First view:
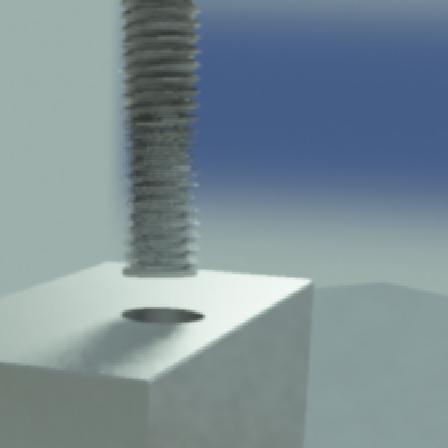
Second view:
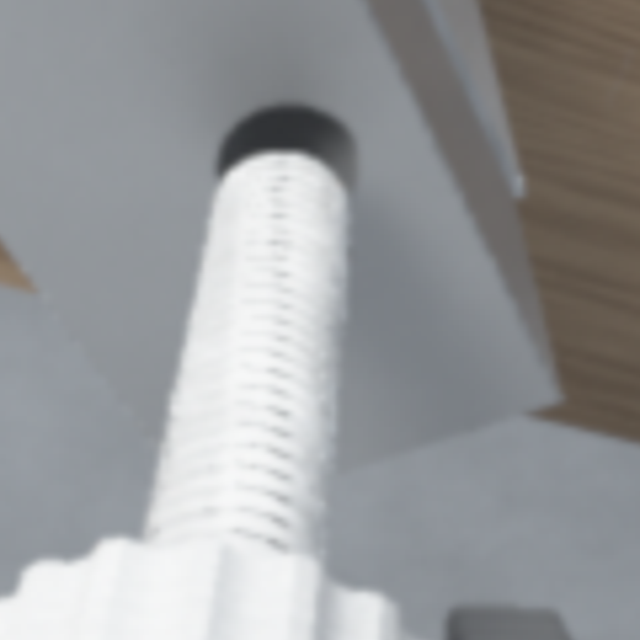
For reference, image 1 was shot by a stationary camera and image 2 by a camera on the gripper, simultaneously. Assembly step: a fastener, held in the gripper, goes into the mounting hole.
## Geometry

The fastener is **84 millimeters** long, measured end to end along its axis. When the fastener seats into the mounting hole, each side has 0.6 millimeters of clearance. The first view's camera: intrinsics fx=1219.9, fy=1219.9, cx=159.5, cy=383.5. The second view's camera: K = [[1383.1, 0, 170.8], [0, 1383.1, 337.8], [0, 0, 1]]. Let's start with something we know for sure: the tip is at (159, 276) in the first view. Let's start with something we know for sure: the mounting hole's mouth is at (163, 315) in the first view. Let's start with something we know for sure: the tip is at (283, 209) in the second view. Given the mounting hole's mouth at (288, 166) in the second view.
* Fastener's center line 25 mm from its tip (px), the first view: (160, 148)
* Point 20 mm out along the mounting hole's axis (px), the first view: (166, 215)
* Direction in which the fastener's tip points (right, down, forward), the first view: [0.00, 0.99, 0.16]
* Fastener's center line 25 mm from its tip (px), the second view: (264, 342)
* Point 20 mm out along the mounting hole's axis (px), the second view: (290, 268)
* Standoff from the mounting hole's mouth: 8.0 mm
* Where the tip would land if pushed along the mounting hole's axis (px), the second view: (283, 171)
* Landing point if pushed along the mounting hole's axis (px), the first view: (158, 315)

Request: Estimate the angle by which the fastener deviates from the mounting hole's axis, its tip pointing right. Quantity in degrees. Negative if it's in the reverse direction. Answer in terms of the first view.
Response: 2

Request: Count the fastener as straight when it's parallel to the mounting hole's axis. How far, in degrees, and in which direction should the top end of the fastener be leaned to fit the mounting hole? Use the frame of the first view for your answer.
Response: 2° to the right

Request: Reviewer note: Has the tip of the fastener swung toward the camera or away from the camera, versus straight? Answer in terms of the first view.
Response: The tip has swung 5° toward the camera.

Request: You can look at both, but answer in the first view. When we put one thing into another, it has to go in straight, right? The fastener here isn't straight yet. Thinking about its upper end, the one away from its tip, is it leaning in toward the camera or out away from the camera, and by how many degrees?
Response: Out away from the camera, 5 degrees.

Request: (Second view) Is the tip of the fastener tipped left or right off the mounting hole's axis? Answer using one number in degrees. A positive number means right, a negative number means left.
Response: 5

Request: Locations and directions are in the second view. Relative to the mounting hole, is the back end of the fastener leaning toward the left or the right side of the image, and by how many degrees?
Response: Toward the left side, 5 degrees
